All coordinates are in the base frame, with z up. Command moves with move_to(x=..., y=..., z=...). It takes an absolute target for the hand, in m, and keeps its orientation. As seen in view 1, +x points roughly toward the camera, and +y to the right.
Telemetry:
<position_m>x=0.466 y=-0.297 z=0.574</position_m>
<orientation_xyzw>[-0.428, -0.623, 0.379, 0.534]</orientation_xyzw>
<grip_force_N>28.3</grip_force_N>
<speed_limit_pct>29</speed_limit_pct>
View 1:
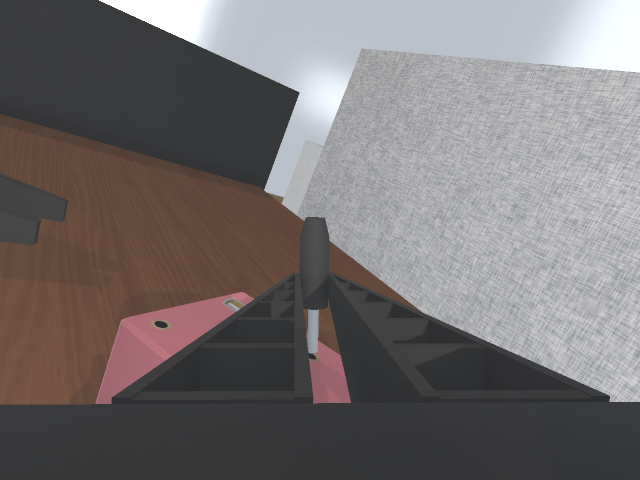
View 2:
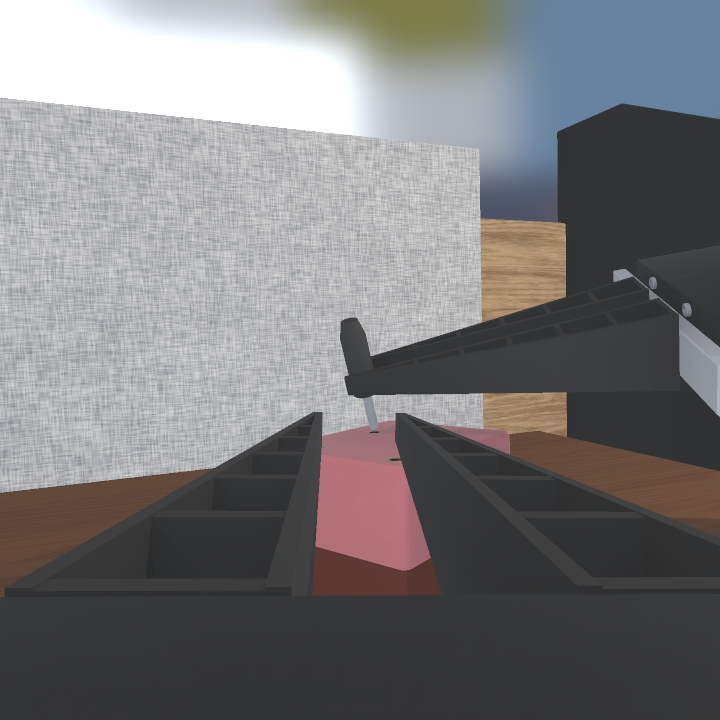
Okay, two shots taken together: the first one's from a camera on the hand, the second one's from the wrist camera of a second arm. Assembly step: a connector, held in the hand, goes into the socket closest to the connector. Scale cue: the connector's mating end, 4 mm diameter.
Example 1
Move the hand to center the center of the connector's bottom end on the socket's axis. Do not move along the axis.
move_to(x=0.466, y=-0.297, z=0.574)
